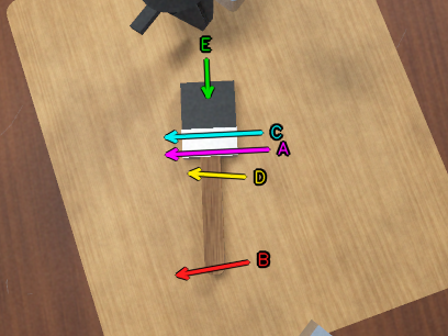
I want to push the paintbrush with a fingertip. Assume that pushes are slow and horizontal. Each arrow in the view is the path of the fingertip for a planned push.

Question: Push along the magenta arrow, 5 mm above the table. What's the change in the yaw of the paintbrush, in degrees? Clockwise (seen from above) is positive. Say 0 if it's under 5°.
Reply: -33
